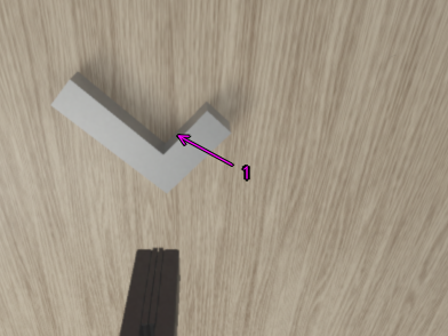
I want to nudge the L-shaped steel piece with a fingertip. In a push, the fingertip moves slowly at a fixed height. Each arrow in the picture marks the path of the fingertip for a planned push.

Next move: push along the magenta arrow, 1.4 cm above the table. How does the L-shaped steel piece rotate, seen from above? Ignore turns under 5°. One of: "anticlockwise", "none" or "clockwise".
anticlockwise
